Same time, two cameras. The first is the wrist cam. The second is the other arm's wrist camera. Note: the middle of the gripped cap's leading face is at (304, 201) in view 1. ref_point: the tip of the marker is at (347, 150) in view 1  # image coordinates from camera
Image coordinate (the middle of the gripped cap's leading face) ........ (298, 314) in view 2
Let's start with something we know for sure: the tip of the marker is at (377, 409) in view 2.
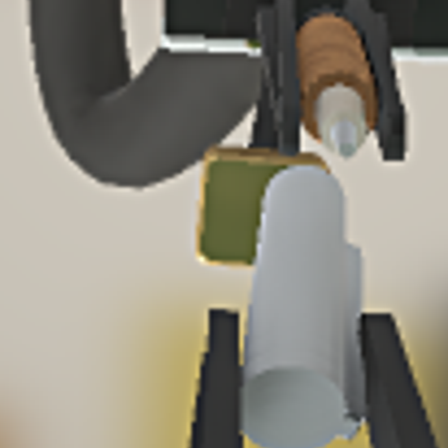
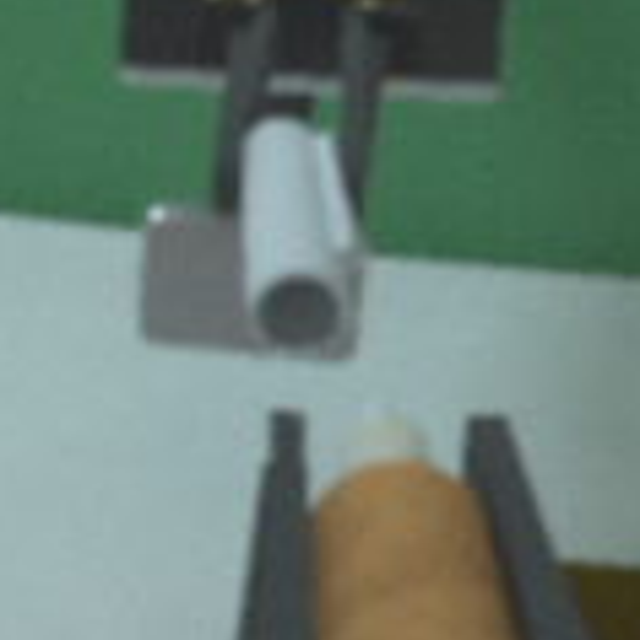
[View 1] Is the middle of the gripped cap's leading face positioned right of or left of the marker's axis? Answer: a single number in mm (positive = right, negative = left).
-8
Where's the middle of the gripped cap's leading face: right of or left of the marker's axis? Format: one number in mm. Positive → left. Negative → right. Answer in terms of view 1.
8
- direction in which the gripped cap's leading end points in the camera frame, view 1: [0.07, -0.27, 0.96]
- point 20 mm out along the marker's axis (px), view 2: (367, 332)
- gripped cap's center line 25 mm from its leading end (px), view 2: (288, 227)
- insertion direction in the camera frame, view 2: [0.02, 0.19, -0.98]
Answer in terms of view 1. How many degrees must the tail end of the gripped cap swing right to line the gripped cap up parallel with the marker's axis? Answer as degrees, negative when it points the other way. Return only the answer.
4
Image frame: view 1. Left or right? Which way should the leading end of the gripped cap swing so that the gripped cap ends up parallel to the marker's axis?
left
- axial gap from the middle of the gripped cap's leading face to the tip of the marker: 25 mm
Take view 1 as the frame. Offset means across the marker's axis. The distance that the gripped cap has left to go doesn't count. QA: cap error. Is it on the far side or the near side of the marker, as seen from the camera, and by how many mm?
Near side, 2 mm
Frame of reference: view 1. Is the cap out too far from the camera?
No
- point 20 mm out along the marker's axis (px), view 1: (355, 192)
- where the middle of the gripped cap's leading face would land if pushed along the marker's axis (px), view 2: (300, 409)
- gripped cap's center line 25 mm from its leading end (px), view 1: (298, 288)
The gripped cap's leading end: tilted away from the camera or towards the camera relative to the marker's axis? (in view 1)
towards
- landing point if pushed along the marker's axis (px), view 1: (300, 146)
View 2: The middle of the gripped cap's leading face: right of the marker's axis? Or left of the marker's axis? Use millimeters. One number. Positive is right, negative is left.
-8
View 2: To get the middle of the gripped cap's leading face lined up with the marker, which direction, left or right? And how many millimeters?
8 mm right
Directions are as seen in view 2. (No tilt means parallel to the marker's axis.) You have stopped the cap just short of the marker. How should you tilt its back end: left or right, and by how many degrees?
Right, 2°
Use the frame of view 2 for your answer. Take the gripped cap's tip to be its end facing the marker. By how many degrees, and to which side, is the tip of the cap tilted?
2° to the right
